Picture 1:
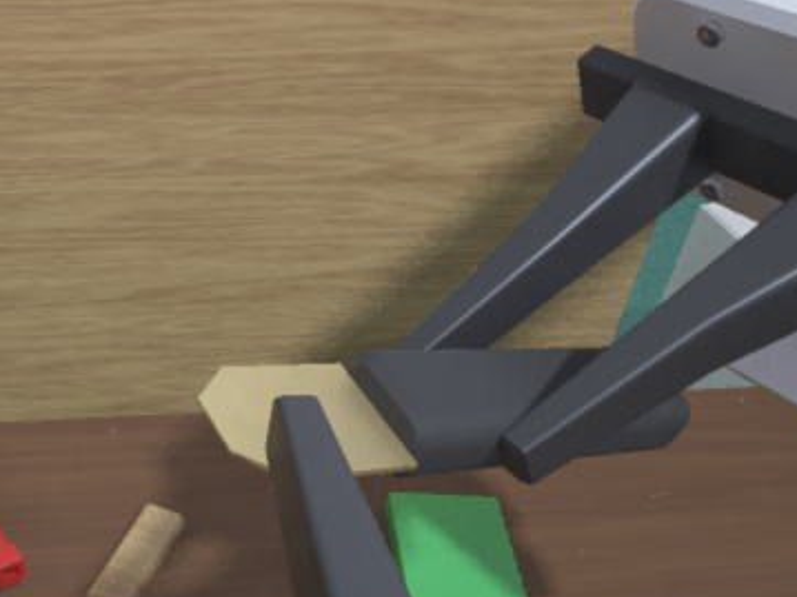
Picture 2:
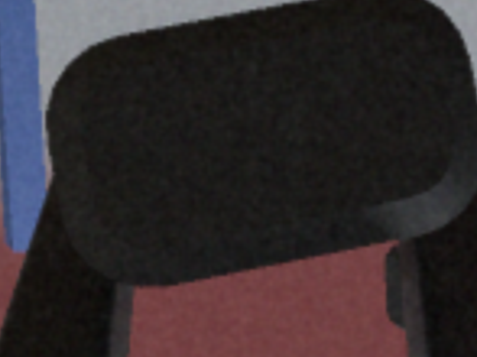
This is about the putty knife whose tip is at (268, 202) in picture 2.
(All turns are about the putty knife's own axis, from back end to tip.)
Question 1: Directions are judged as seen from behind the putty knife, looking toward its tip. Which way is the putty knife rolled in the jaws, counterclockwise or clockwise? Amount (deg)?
counterclockwise, 11°
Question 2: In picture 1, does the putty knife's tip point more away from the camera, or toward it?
toward
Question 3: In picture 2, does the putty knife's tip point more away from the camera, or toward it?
away
